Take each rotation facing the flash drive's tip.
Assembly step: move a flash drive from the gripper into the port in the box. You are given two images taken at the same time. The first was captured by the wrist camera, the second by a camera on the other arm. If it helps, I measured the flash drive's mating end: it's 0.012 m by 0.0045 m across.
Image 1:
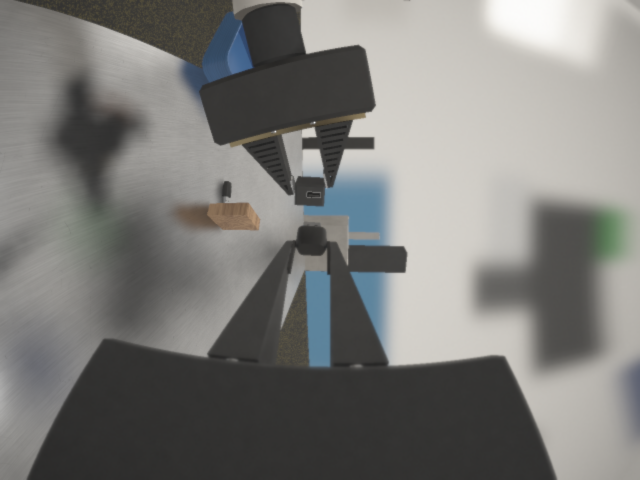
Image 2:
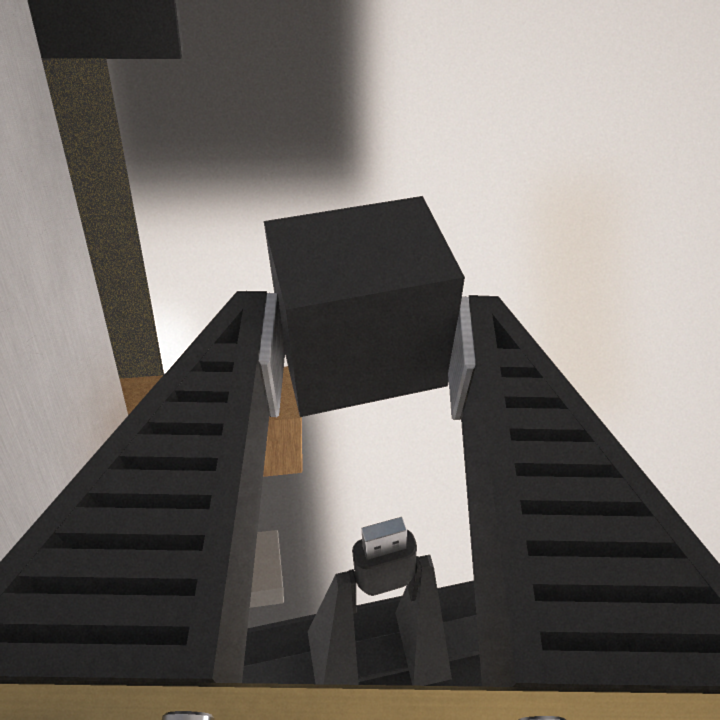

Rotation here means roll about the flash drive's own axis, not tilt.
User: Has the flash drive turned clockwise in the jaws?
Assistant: No
